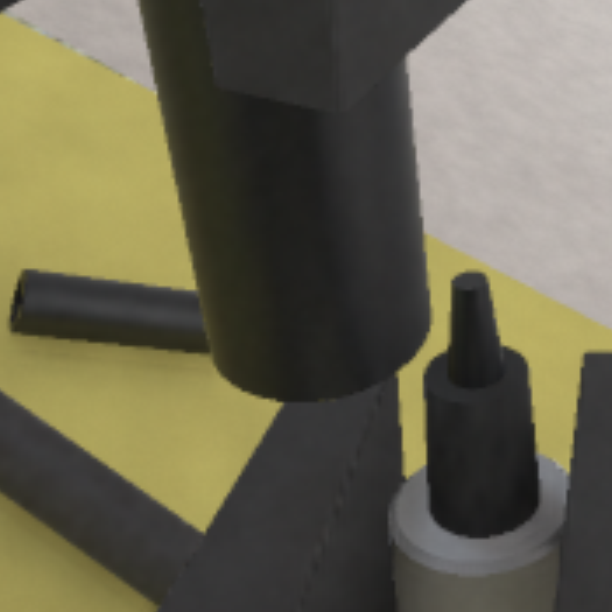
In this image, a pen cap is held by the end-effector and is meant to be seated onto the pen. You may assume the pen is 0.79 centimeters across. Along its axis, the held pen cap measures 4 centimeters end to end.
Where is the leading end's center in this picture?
(322, 330)
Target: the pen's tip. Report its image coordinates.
(470, 280)
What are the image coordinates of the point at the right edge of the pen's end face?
(488, 278)
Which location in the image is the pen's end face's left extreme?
(451, 282)
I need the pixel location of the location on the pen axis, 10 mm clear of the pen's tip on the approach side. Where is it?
(460, 143)
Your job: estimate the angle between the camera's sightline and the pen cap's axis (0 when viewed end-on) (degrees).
51°
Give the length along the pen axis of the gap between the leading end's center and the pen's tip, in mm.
1.8 mm
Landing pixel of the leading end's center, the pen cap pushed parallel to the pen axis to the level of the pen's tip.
(325, 355)
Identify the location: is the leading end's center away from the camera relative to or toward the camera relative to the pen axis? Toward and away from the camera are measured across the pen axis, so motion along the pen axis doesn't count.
Toward
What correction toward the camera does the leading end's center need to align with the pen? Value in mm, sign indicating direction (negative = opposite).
-6.9
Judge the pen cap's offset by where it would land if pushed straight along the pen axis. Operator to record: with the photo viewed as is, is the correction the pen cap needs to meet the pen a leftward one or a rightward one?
Rightward
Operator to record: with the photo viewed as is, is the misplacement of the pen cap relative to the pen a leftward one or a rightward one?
Leftward
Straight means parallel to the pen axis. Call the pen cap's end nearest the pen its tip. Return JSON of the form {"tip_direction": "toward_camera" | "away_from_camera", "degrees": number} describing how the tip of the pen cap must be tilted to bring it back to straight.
{"tip_direction": "toward_camera", "degrees": 7}
